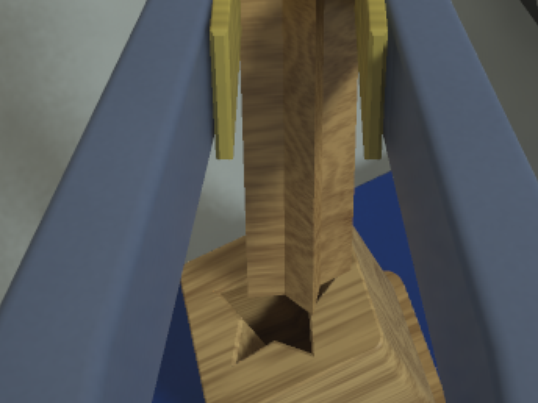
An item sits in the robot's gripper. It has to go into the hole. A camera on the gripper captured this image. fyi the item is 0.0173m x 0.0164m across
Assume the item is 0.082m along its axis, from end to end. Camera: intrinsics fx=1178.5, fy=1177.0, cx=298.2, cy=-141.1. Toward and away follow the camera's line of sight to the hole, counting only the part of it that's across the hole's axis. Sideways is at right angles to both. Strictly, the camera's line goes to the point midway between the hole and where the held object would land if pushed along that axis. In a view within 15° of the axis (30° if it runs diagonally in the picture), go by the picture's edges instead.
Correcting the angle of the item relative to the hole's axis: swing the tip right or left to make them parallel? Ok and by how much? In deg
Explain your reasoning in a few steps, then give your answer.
Tip at (294, 271)
50 mm back along its center line: (294, 28)
If it were straight, that would be at (163, 101)
The difference has a component of 148.2 px right
At about 7.38 px/mm, that's 148.2 / 7.38 = 20.1 mm
Its rear end leans asin(20.1 / 50) = 24° that way, so its tip points left
=> 24° right
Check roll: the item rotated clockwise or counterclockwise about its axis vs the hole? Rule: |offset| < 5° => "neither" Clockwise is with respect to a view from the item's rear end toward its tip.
clockwise
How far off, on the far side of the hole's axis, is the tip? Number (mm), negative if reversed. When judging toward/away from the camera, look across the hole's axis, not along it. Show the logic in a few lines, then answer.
Tip at (294, 271), hole at (275, 302)
Gap along the axis ≈ 12.1 mm
Pushed straight in, it lands at (320, 304)
Its miss has a component of 31.5 px closer to the camera
Scale that way ≈ 5.18 px/mm
Offset = 31.5 / 5.18 = 6.1 mm
=> -6.1
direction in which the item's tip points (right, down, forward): [0.00, 0.86, 0.51]
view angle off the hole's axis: 33°
